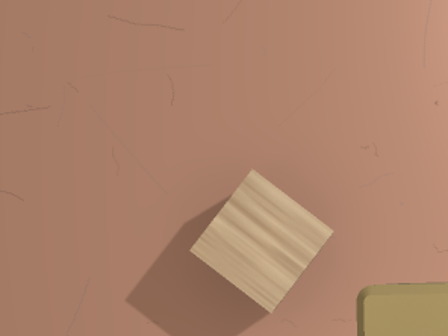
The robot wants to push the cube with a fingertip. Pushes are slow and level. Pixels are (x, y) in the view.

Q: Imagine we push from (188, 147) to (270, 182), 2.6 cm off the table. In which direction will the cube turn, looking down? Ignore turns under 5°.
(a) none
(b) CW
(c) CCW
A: b
